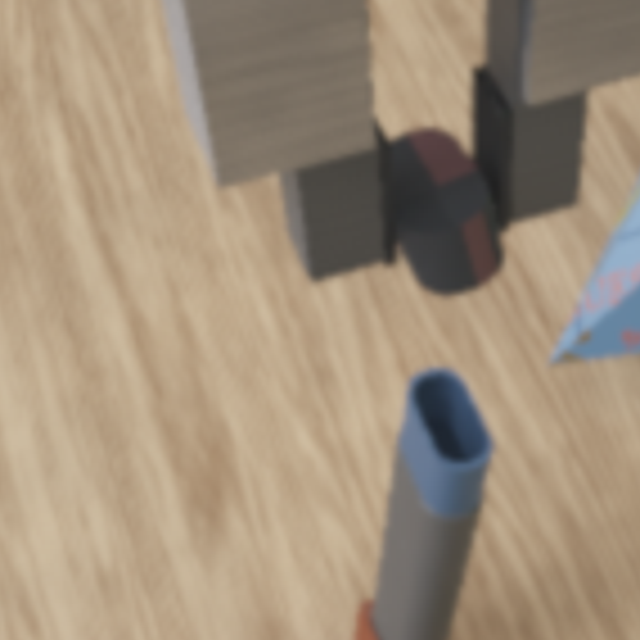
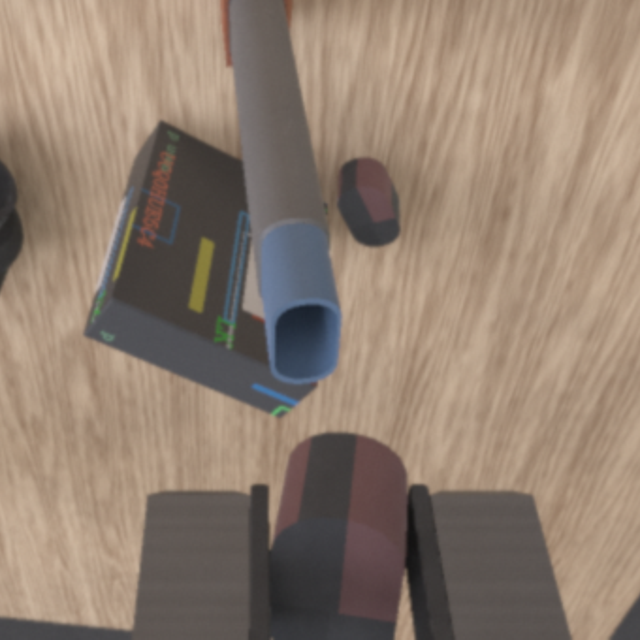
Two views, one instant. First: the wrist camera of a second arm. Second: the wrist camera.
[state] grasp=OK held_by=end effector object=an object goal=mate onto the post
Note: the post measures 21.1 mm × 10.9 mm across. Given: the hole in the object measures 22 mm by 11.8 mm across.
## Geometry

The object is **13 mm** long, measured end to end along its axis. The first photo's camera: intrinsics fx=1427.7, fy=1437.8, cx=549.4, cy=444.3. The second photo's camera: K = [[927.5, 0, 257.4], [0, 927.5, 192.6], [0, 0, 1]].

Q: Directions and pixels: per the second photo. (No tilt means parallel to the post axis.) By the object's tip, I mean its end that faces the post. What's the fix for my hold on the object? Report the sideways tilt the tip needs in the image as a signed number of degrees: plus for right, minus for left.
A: -12°
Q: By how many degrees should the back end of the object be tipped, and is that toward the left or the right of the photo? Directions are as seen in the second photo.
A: 12°, toward the right.
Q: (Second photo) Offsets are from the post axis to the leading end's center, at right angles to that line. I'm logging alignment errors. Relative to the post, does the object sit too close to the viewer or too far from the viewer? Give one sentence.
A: It sits too close to the viewer.
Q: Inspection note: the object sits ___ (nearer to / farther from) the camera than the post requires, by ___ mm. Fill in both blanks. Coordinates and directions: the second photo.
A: Nearer to, 11 mm
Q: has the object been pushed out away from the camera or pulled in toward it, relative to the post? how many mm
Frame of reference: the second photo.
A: pulled in toward the camera, 11 mm
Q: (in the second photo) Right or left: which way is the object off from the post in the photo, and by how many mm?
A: Right, 2 mm
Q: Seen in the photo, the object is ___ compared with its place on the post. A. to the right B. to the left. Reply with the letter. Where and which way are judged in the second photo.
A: A
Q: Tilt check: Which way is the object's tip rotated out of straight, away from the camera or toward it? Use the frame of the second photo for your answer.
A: The tip is rotated 16° away from the camera.
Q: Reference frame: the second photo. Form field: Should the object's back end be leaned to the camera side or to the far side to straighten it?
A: The back end should be leaned 16° to the far side.
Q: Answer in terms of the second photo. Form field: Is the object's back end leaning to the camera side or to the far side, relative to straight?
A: The back end leans 16° to the camera side.
